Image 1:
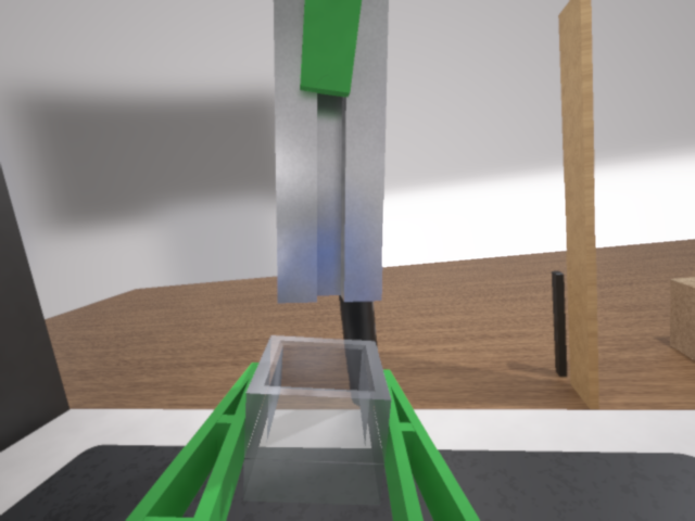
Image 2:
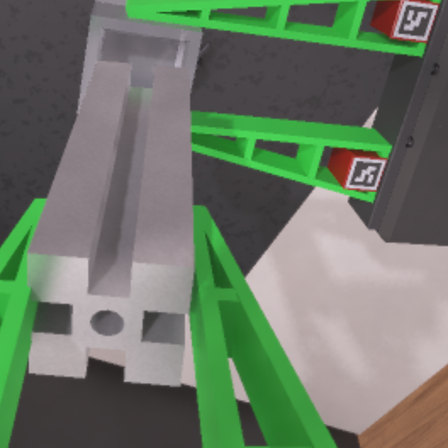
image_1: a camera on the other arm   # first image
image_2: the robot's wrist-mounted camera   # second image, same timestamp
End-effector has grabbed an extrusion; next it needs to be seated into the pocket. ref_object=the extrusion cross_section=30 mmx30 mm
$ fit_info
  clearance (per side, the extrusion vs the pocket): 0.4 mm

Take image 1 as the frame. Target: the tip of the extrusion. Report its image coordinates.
[326, 291]
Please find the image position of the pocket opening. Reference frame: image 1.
[321, 362]
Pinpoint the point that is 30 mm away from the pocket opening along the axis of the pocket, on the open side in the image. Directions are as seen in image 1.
[327, 278]
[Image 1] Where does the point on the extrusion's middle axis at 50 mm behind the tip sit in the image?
[326, 133]
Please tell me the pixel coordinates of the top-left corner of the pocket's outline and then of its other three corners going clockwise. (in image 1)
[283, 341], [362, 346], [370, 388], [269, 383]
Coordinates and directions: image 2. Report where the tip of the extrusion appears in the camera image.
[140, 105]
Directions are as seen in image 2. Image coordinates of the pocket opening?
[138, 76]
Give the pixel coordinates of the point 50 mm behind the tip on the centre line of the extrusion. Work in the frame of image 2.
[126, 198]
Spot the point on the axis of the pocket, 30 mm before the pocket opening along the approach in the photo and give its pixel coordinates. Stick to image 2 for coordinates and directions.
[137, 110]
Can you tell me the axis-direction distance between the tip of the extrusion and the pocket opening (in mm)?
25.8 mm
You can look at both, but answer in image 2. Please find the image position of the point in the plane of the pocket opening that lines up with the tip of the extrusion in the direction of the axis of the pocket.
[140, 76]
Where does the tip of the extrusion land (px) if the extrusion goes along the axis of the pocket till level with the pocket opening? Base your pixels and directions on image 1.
[321, 363]
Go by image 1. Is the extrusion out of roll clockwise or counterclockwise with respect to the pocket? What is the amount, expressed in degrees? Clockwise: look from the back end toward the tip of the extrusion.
Counterclockwise, 6 degrees
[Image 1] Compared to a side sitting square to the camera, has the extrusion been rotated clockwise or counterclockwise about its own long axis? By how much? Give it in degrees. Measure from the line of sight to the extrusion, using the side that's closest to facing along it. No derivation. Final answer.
Counterclockwise, 5 degrees
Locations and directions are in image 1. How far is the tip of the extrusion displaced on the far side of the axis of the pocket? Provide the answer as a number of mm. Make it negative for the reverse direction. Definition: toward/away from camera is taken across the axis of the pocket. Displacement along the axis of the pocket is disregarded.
-1.0
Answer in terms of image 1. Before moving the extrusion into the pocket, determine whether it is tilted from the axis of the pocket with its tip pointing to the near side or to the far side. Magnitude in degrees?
Near side, 3 degrees
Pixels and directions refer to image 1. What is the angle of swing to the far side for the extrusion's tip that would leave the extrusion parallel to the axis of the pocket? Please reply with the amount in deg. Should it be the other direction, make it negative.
3
